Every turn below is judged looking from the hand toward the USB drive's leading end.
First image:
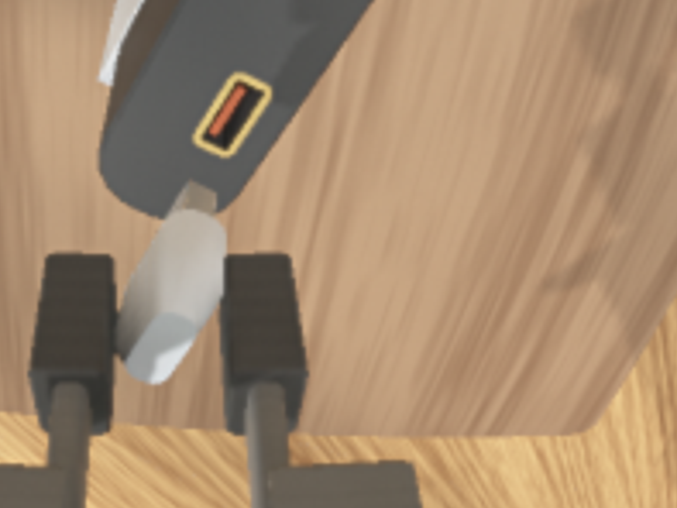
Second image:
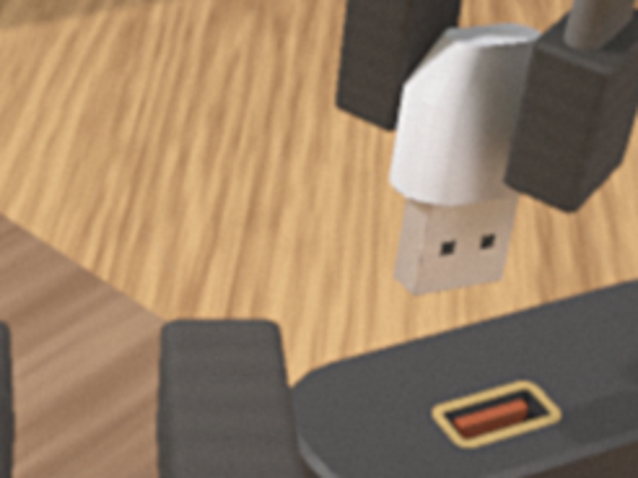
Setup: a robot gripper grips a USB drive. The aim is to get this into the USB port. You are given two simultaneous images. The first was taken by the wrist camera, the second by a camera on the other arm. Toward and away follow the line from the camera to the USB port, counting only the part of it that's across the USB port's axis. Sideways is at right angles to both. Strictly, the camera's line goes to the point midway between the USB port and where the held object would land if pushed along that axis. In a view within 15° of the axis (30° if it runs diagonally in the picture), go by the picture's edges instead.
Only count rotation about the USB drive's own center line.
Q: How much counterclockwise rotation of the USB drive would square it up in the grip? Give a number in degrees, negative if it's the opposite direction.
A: 27
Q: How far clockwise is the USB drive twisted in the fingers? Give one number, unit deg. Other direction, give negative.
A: 27
